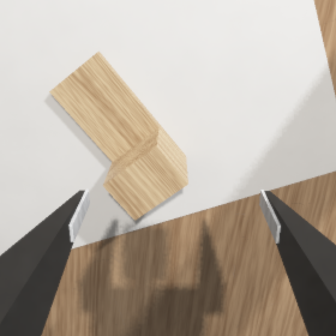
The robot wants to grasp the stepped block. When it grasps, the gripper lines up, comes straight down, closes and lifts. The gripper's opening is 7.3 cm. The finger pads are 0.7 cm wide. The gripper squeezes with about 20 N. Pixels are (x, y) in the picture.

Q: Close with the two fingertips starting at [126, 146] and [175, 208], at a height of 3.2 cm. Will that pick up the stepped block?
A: Yes.
